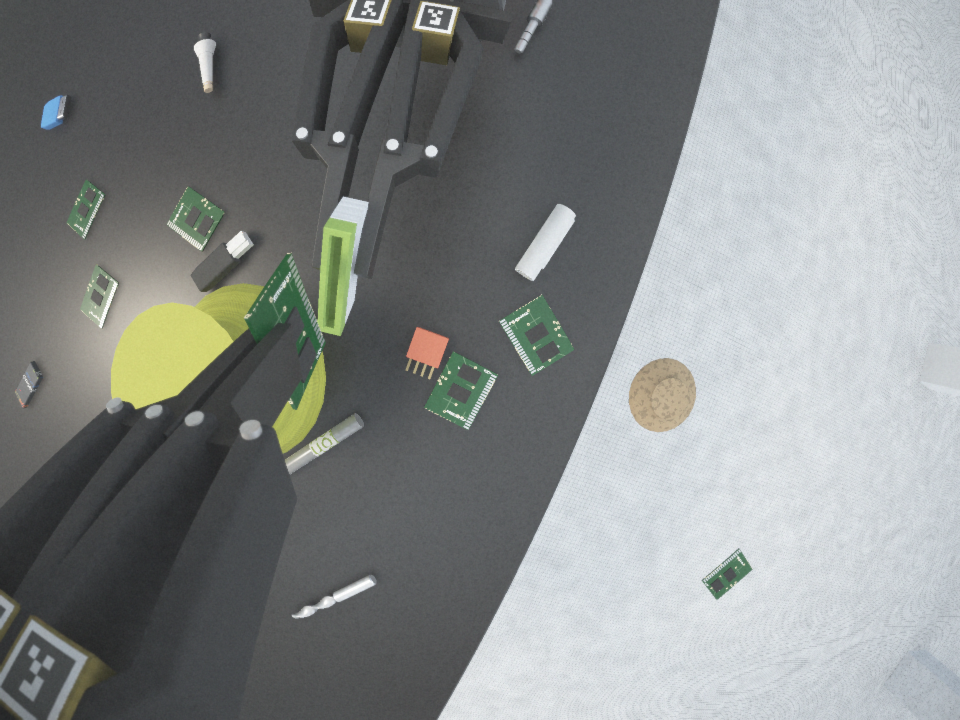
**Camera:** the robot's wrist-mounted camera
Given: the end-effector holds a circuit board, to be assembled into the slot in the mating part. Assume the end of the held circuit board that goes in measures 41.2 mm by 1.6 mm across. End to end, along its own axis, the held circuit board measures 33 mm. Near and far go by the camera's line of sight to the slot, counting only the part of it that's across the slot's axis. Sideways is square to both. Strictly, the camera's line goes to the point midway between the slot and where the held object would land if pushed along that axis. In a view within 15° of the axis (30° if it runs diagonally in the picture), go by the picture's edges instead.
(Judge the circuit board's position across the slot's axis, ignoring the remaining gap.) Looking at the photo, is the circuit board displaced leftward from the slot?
Yes
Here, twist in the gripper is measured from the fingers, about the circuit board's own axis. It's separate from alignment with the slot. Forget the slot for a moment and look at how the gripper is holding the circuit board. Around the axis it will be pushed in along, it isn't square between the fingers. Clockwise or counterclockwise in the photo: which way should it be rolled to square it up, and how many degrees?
clockwise, 4 degrees
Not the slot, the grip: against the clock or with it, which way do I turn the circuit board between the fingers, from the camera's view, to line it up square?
with
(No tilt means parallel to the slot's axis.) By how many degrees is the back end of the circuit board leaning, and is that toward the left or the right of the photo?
2°, toward the left.
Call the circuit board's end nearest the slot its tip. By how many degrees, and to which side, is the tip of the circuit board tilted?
2° to the right
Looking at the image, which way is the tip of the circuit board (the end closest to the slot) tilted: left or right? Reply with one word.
right
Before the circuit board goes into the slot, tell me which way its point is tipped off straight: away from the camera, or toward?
Toward
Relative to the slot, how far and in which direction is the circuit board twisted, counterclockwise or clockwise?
It's twisted 20° counterclockwise.
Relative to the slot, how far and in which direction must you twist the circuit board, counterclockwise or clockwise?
Twist it 20° clockwise.
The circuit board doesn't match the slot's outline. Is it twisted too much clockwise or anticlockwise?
anticlockwise
